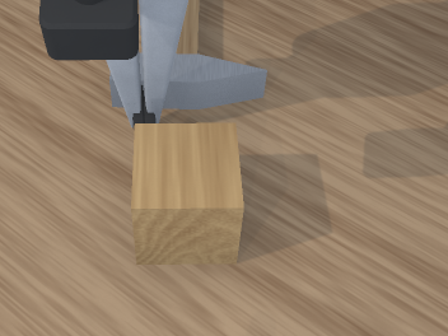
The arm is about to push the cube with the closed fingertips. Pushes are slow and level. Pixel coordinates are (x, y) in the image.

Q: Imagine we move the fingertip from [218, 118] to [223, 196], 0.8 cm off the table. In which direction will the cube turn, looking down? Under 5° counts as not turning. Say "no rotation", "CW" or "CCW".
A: CW
